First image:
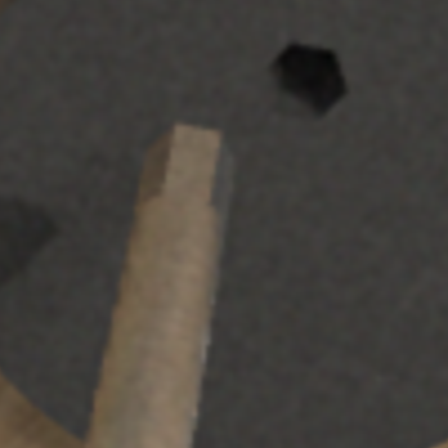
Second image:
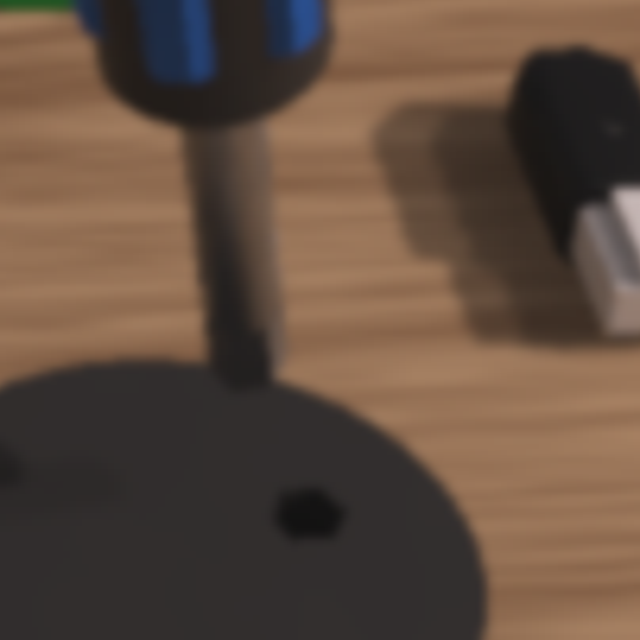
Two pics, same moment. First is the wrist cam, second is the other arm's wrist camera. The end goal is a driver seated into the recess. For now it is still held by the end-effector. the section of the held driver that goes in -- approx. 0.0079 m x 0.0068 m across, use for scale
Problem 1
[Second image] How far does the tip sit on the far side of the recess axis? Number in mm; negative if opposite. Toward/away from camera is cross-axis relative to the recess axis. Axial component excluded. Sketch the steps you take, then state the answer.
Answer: The second image: tip at (248, 365), recess at (306, 514)
The first image: tip at (192, 154), recess at (304, 81)
Let g be the gap along the axis, d the offset away from the second image's camera, and s the offset to the right in the second image
s ≈ -7.6 mm
In the second image it looks 13.8 mm out along the axis: 0.72 g + 0.69 d + 0.01 s = 13.8
In the first image it looks 7.9 mm out along the axis: 0.4 g - 0.69 d - 0.6 s = 7.9
Solving: g = 15.4 mm, d = 4.1 mm
Answer: 4.1
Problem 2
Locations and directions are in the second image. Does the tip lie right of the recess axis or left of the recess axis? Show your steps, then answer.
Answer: Tip at (248, 365), recess at (306, 514)
Gap along the axis ≈ 15.2 mm
Pushed straight in, it lands at (235, 476)
Its miss has a component of 76.0 px left
Scale that way ≈ 10.0 px/mm
Offset = 76.0 / 10.0 = 7.6 mm
Answer: Left
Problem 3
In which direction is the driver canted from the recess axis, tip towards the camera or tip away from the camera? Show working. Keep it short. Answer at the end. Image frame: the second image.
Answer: Tip at (248, 365)
30 mm back along its center line: (227, 165)
If it were straight, that would be at (278, 123)
The difference has a component of 40.2 px towards the camera
At about 6.52 px/mm, that's 40.2 / 6.52 = 6.2 mm
Its rear end leans asin(6.2 / 30) = 12° that way, so its tip points away from the camera
Answer: Away
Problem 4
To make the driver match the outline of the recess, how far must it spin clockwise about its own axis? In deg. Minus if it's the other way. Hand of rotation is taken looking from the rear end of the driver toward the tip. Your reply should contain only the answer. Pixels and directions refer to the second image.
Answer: -1
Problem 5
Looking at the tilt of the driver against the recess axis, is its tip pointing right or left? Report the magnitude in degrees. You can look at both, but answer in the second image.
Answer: Right, 8°
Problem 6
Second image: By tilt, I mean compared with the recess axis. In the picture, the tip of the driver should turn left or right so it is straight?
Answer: left
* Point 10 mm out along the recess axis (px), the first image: (295, 126)
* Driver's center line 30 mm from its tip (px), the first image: (147, 399)
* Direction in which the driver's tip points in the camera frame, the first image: [0.18, -0.69, 0.70]
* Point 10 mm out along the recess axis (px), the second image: (317, 441)
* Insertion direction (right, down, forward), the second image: [0.05, 0.75, 0.66]
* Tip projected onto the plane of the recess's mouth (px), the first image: (211, 84)
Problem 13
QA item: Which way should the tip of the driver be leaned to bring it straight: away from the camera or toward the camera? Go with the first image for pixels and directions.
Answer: The tip should be leaned 14° away from the camera.
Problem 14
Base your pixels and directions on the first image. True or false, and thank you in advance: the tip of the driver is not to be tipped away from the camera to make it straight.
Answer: False
